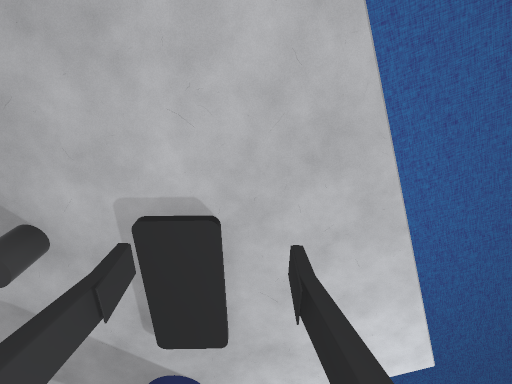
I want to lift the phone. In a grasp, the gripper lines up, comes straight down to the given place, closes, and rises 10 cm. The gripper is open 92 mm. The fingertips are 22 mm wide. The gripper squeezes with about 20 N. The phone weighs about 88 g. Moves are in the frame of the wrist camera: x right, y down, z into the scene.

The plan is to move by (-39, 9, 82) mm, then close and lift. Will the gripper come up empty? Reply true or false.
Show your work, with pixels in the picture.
Open fingertips: (131, 246) and (234, 247)
Their height above the table: 6 mm
Way in: clear.
The fingers overlap it by 4 mm from their tips.
Width at the pads: 74 mm
Once gripped, the pads press on it head-on.
Weight: about 88 g
Center of mass: (186, 289), 49 mm horizontally from the middle of where it's gripped
The pads can hold that.
Answer: false
